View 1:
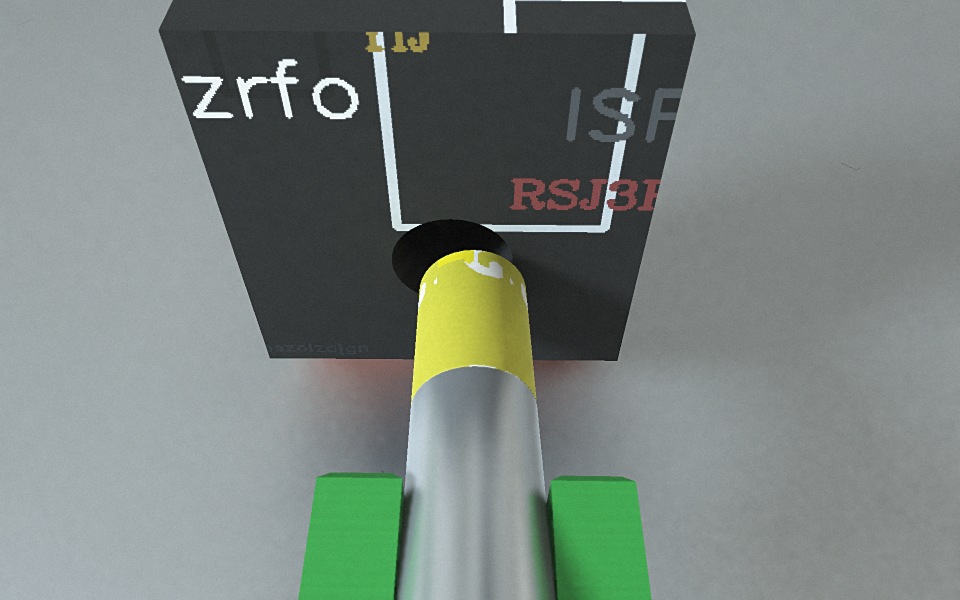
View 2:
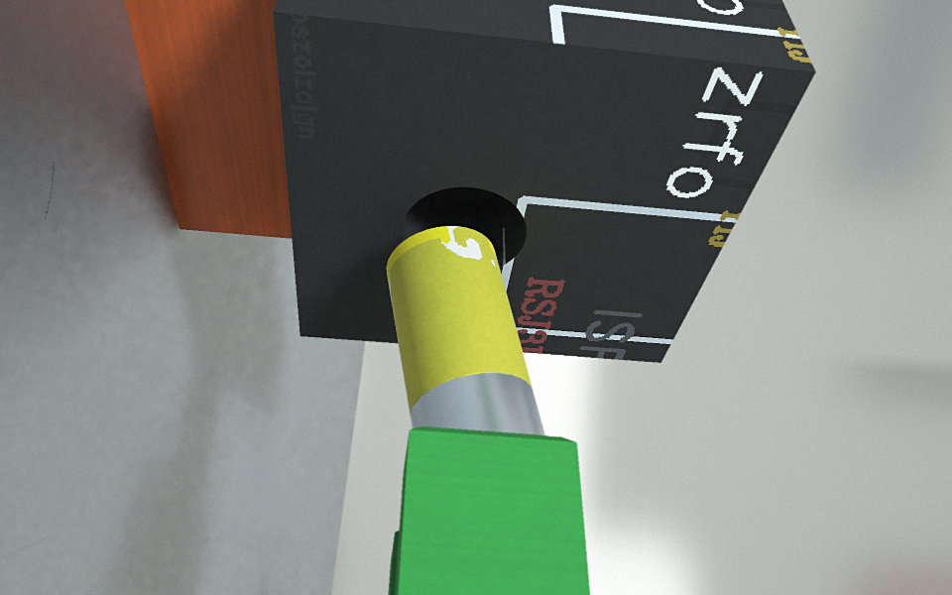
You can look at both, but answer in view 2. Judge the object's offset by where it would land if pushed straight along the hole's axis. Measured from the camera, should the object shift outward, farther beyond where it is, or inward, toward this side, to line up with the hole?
Inward

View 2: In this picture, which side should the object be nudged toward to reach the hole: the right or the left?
It should be nudged toward the right.

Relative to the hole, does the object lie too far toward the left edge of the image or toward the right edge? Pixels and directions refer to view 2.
It lies too far toward the left edge.

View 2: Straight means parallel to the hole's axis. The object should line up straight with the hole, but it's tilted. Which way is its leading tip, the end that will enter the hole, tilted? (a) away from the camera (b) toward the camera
b

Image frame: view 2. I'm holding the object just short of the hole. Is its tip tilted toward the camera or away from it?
Toward the camera.

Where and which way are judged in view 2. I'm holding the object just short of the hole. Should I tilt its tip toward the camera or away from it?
Away from the camera.

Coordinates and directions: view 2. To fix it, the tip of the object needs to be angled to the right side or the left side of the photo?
It needs to be angled to the right side.

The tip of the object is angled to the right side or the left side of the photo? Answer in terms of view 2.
It is angled to the left side.
